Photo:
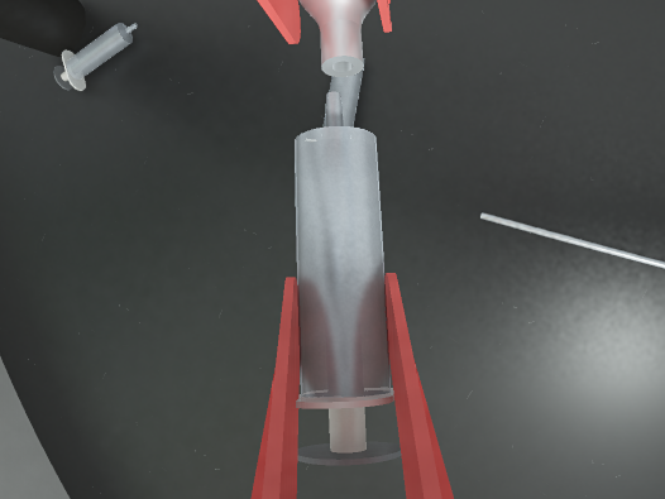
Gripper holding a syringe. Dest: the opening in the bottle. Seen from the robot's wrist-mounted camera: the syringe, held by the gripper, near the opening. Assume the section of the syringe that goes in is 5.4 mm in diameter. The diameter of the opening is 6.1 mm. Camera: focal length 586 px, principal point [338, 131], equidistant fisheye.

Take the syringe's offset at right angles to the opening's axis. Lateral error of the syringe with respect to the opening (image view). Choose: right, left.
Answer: Left
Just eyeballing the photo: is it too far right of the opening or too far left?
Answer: It's too far left.
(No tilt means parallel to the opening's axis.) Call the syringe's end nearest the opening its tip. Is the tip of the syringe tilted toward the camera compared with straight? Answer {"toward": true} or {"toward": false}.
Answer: {"toward": true}
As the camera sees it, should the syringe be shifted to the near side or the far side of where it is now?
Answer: the near side
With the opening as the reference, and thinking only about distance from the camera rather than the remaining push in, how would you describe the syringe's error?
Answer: Further from the camera than the target
